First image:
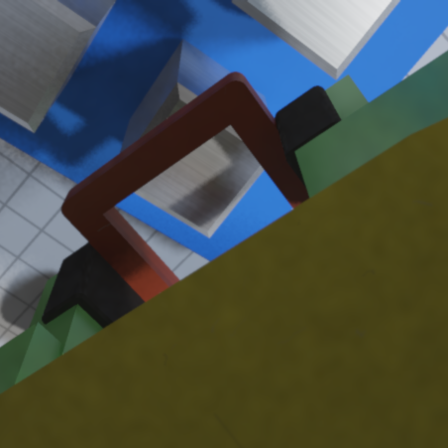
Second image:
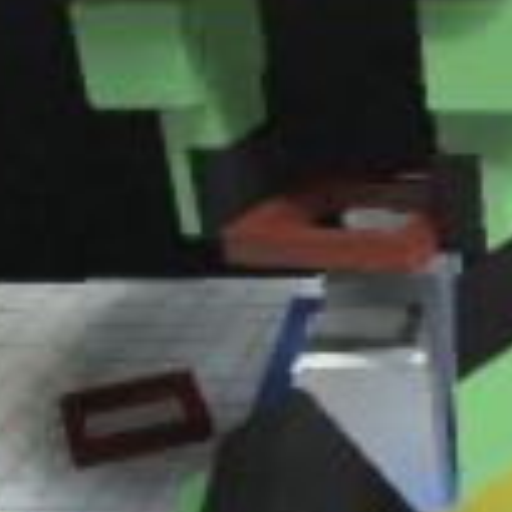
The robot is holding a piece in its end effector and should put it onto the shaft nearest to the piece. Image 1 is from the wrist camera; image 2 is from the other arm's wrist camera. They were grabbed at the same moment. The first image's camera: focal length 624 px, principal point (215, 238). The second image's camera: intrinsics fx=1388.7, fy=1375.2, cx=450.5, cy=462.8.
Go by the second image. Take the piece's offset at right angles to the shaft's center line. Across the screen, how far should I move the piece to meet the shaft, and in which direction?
2 mm to the left

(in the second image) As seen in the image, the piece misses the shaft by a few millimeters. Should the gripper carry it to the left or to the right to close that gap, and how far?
To the left, 2 mm

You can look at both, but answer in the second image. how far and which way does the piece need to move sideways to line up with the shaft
2 mm left

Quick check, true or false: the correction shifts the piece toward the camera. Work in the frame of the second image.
False

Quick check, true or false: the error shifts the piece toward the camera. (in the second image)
True

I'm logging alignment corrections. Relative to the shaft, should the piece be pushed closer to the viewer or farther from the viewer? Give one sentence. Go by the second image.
It should be pushed farther from the viewer.

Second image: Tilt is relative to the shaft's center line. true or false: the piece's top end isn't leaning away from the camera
false
